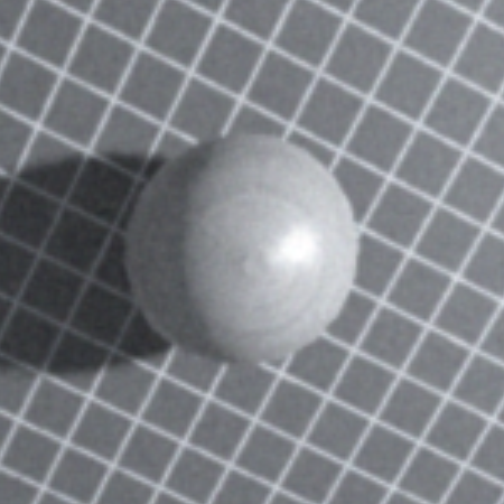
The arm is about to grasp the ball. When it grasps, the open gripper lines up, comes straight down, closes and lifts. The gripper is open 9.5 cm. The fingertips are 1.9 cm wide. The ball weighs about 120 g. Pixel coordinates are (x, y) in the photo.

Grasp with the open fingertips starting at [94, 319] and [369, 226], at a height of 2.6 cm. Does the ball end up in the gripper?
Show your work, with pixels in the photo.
Way in: clear.
The fingers overlap it by 4.7 cm from their tips.
Width at the pads: 7.3 cm
Once gripped, the pads press on it head-on.
Weight: about 120 g
Center of mass: [239, 251], 0.7 cm horizontally from the middle of where it's gripped
The pads can hold that.
Answer: Yes.
